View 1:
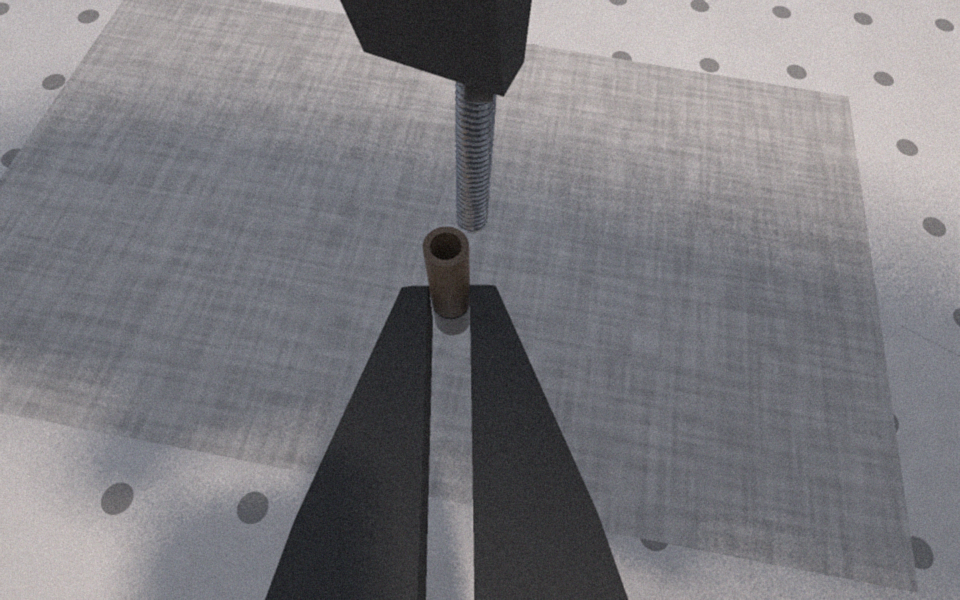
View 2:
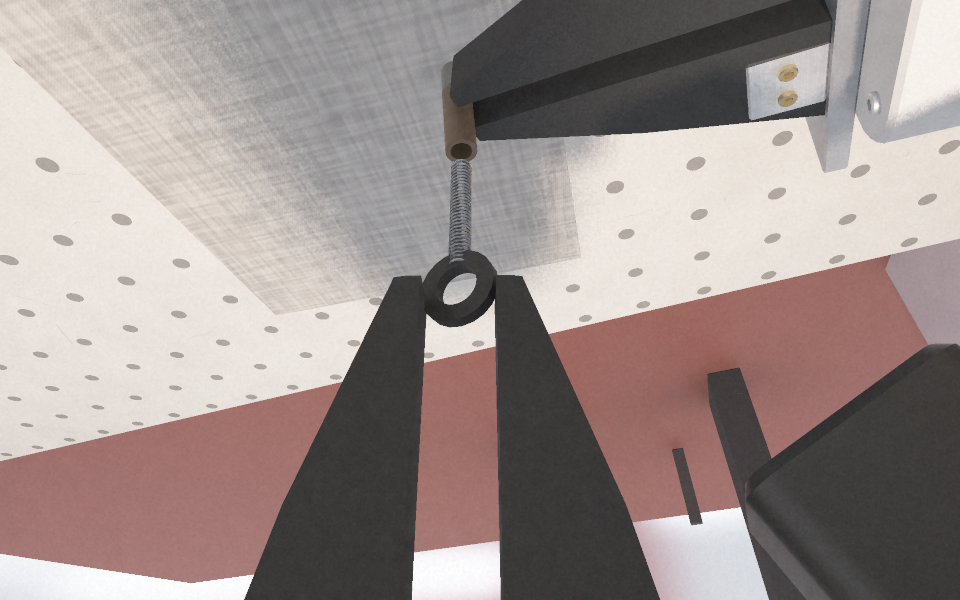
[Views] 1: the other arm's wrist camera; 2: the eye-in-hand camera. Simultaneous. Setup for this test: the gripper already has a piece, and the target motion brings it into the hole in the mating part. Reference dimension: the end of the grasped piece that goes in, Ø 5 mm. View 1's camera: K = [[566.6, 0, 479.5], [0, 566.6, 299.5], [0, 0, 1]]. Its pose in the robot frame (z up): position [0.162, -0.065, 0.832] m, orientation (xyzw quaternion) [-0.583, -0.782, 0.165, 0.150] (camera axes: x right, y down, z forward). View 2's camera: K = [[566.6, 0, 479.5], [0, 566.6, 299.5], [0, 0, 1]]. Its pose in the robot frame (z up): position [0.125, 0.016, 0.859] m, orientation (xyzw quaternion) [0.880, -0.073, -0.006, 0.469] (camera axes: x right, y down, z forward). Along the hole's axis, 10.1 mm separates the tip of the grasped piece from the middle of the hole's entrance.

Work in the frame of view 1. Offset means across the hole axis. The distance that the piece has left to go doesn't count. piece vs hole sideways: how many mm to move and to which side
4.5 mm, left

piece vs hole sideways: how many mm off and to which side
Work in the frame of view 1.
4.5 mm, right

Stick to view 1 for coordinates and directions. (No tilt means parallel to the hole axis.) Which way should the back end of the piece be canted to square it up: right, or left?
It should be canted left.

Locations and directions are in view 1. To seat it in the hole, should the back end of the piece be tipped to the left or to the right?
left

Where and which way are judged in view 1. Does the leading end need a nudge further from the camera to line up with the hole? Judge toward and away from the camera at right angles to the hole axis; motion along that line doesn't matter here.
Yes

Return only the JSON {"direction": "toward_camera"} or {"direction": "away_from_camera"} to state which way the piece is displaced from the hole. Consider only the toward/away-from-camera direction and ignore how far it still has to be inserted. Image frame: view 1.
{"direction": "toward_camera"}

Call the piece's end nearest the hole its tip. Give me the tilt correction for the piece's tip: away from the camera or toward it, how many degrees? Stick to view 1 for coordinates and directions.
Away from the camera, 3°
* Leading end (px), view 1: [471, 221]
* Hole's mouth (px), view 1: [445, 246]
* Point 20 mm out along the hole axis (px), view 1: [438, 172]
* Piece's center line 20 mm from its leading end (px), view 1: [475, 124]
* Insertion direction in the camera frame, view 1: [0.00, 0.43, 0.90]
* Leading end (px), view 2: [461, 166]
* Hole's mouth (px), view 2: [461, 151]
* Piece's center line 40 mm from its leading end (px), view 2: [458, 311]
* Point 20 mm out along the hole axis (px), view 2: [466, 211]
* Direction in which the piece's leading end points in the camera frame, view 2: [0.00, -0.85, 0.53]
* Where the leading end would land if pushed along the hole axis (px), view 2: [459, 136]
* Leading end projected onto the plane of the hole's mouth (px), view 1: [472, 254]

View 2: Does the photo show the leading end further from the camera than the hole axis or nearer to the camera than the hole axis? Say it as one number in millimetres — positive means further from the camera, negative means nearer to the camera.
-4.9

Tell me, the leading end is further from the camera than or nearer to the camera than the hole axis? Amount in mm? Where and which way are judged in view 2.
Nearer, 4.9 mm
